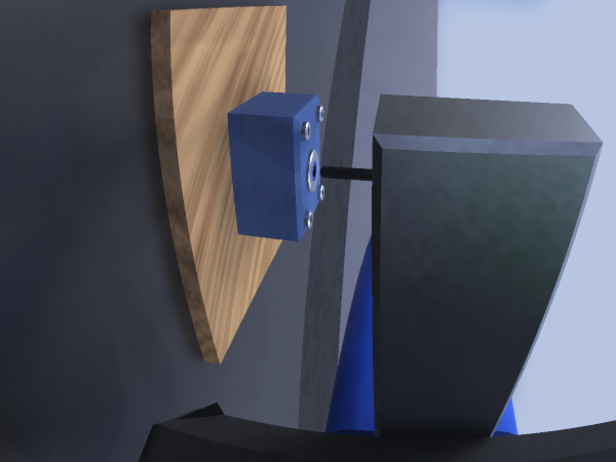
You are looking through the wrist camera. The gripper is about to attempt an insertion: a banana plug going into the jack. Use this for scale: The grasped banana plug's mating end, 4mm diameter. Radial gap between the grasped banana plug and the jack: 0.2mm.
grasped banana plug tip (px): x=320, y=171
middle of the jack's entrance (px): x=314, y=171
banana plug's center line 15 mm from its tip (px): x=365, y=174
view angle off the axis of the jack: 78°
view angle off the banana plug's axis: 79°
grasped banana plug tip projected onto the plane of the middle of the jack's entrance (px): x=314, y=171
